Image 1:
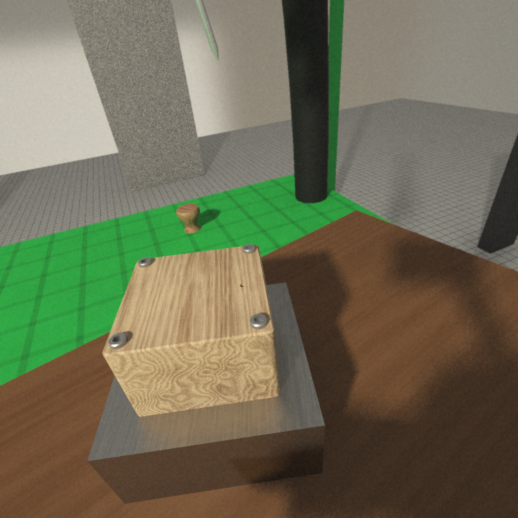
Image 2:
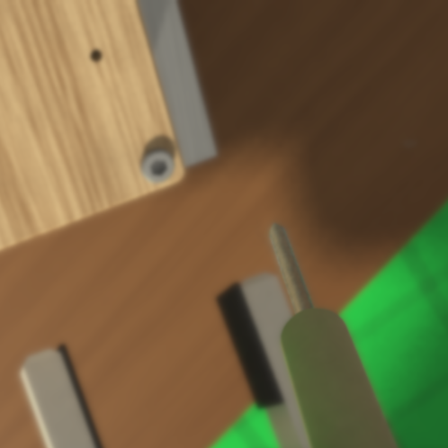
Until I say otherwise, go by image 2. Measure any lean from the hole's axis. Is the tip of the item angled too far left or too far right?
Too far right
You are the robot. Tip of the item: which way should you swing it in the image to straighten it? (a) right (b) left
b
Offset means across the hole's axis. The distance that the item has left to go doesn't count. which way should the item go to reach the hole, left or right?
left
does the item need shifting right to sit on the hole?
no
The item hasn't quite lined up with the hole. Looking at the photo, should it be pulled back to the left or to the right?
It should be pulled back to the left.
